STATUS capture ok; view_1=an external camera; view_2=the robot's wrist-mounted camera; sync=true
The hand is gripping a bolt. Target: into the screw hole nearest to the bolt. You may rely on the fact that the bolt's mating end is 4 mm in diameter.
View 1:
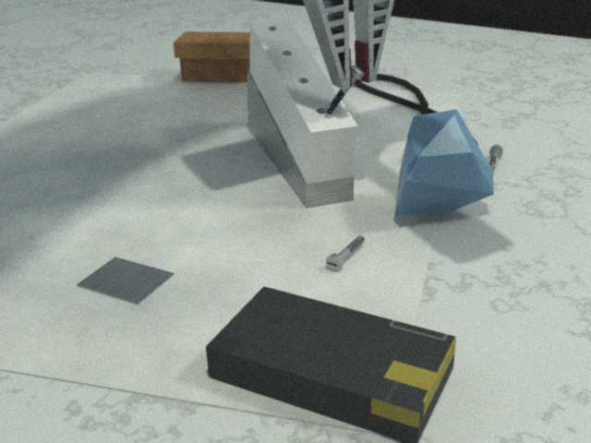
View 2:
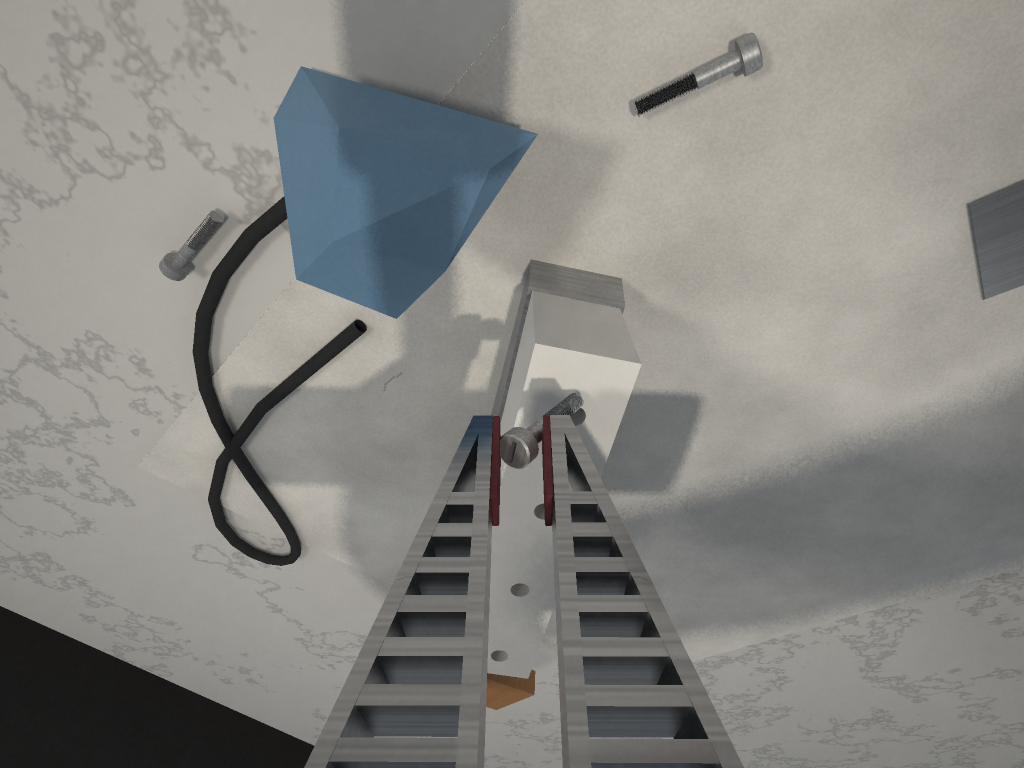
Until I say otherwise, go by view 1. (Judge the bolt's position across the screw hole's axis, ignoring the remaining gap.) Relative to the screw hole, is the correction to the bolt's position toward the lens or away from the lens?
Away from the lens
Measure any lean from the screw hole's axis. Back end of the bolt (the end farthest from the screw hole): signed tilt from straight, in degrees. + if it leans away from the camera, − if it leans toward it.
16°
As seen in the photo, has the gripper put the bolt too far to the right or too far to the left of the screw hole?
It has put it too far to the right.
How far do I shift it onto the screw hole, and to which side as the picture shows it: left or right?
3.2 mm to the left
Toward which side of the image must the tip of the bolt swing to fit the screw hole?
Right
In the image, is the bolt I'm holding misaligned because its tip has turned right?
No
